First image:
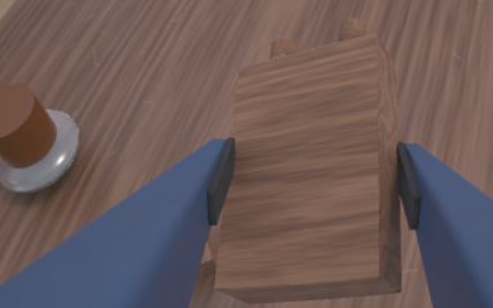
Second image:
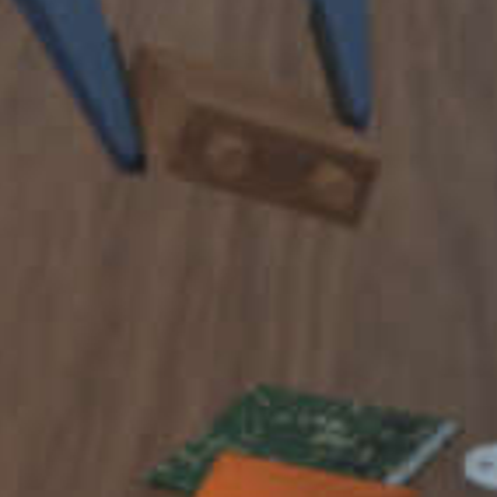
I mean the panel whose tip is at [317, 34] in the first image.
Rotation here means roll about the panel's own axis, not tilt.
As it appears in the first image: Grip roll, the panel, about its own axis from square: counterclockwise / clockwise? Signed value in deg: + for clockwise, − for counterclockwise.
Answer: -26.2
